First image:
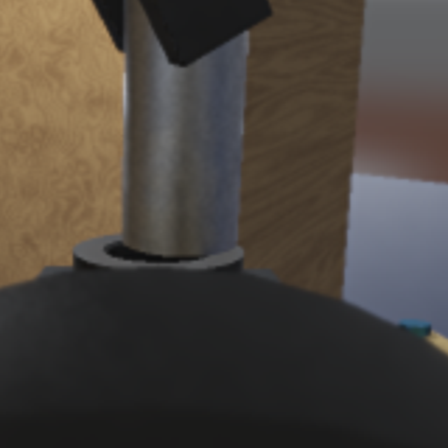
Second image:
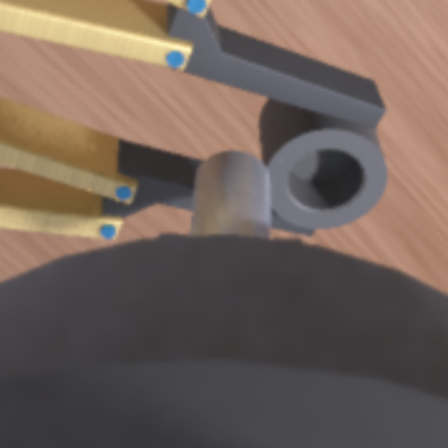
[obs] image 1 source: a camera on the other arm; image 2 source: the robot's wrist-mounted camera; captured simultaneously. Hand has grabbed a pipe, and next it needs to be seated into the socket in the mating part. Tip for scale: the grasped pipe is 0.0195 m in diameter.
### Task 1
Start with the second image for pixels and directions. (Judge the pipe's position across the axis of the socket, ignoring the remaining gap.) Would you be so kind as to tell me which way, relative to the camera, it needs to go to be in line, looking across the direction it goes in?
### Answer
Away from the camera
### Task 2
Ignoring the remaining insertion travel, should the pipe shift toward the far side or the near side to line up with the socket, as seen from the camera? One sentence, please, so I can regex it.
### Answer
It should shift toward the far side.
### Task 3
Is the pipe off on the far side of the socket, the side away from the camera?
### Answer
No
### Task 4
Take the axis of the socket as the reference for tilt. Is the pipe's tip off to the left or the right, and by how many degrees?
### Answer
The right, 3°
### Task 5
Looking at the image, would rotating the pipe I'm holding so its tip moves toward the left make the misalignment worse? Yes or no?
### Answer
No
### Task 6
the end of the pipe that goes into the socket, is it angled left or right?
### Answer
right
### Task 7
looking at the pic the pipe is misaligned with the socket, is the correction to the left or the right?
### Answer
to the right
